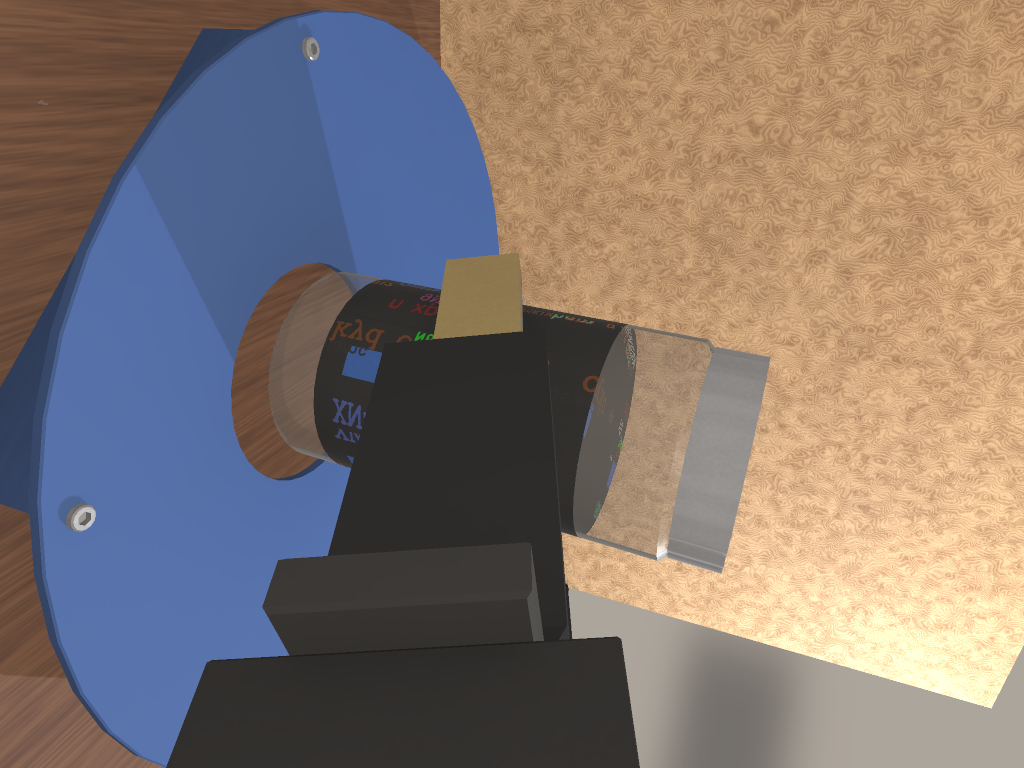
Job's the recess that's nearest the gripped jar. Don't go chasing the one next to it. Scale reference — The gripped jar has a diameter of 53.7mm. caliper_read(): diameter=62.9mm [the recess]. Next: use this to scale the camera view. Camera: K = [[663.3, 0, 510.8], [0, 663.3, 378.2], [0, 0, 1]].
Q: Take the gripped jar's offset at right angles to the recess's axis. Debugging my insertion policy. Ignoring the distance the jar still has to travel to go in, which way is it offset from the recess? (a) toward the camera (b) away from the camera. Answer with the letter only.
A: b
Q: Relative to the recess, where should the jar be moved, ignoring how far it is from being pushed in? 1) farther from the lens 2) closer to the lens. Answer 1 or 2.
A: 2
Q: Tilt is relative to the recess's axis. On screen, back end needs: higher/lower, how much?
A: Higher, 2°
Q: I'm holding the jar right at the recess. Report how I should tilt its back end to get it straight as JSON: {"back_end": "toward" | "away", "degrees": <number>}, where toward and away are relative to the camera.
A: {"back_end": "away", "degrees": 2}
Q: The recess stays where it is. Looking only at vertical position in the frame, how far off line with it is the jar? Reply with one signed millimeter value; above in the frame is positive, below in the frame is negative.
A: +3.8 mm
